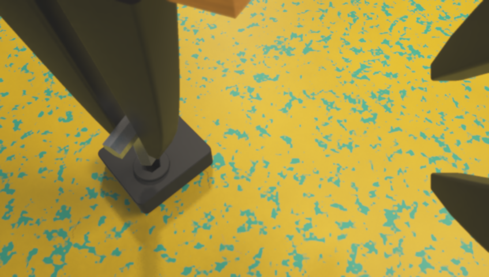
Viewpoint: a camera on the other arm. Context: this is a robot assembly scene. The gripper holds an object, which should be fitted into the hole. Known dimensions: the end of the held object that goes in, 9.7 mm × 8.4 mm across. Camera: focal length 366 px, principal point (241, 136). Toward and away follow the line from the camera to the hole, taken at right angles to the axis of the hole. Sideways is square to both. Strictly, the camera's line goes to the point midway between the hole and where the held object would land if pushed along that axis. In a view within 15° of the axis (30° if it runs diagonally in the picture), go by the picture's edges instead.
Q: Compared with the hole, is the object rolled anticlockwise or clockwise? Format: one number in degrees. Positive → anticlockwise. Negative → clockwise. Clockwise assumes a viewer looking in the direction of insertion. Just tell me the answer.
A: 19
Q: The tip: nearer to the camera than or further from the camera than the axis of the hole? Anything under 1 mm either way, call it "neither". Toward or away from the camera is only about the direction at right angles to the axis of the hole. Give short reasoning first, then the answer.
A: Tip at (147, 158), hole at (151, 163)
Gap along the axis ≈ 9.7 mm
Pushed straight in, it lands at (151, 166)
Its miss has a component of 2.8 px nearer to the camera
Scale that way ≈ 1.59 px/mm
Offset = 2.8 / 1.59 = 1.8 mm
So: Nearer
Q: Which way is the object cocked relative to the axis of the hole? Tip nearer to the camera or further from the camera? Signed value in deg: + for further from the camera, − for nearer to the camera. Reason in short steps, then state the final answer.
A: Tip at (147, 158)
10 mm back along its center line: (144, 151)
If it were straight, that would be at (142, 148)
The difference has a component of 3.0 px nearer to the camera
At about 1.7 px/mm, that's 3.0 / 1.7 = 1.8 mm
Its tail end leans asin(1.8 / 10) = 10° that way, so its tip points further from the camera
So: 10
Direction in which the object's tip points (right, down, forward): [-0.12, 0.40, 0.91]
